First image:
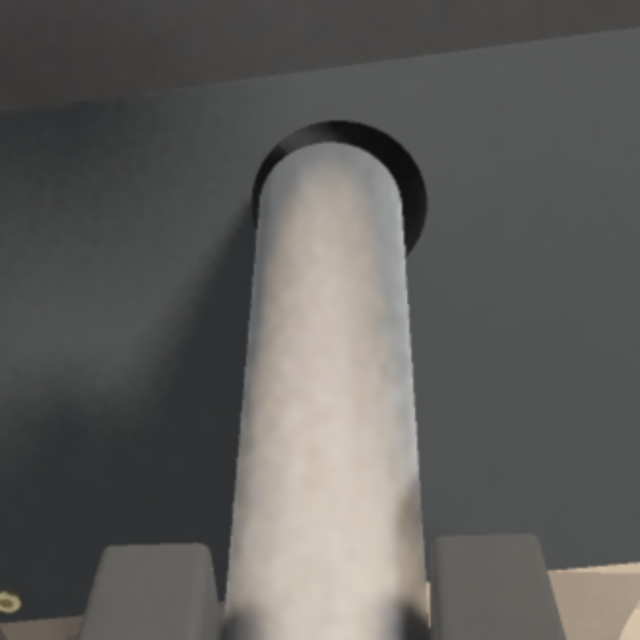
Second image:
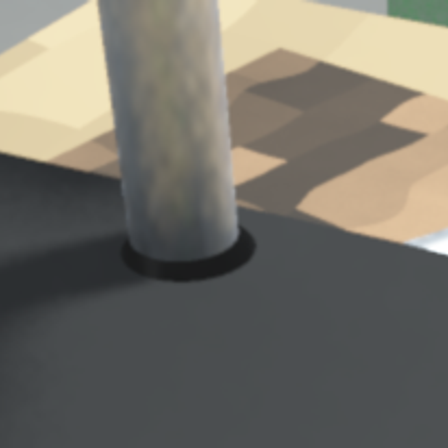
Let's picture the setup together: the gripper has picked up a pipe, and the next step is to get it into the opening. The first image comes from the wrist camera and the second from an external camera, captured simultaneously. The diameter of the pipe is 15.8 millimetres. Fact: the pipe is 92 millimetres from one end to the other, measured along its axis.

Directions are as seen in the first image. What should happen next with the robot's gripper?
It's lined up and straight, so slide it straight in.
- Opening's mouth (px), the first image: (339, 207)
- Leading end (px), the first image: (330, 212)
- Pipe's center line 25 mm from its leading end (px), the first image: (329, 338)
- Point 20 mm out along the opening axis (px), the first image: (339, 304)
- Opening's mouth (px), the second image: (188, 248)
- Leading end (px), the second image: (183, 234)
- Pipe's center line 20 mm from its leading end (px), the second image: (168, 96)
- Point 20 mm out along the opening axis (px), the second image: (173, 112)
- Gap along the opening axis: 1.7 mm
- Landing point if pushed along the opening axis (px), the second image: (184, 245)
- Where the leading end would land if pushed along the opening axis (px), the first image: (330, 204)
